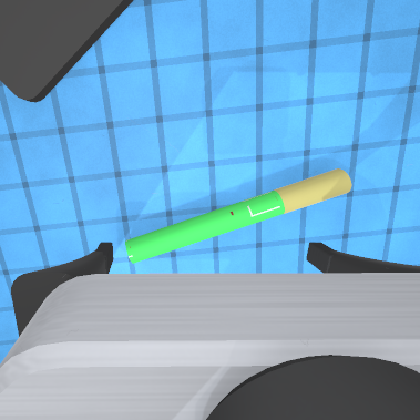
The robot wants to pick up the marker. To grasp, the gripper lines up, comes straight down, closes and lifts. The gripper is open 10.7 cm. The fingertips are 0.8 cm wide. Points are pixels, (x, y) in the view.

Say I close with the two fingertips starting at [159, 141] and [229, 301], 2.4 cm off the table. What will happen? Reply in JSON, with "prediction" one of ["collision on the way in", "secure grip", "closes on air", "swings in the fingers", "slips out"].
{"prediction": "closes on air"}
